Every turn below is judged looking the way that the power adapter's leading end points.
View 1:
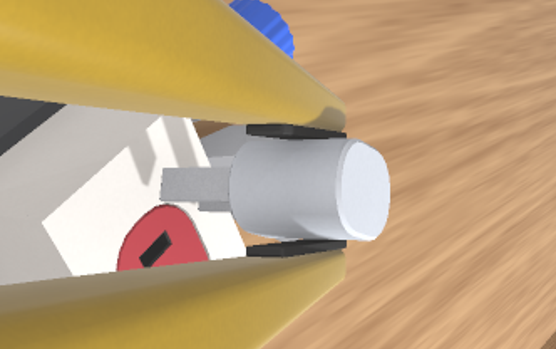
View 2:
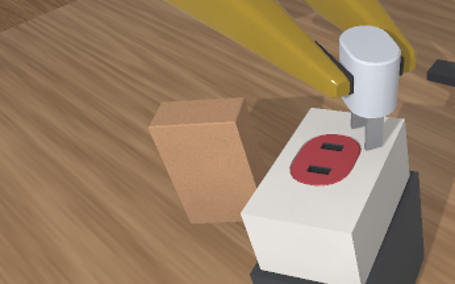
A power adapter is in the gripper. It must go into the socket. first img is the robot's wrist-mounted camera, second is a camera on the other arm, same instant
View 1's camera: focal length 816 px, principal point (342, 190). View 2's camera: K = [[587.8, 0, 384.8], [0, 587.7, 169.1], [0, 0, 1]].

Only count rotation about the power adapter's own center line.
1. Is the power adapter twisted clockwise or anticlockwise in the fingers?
clockwise

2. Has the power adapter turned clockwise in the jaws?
yes
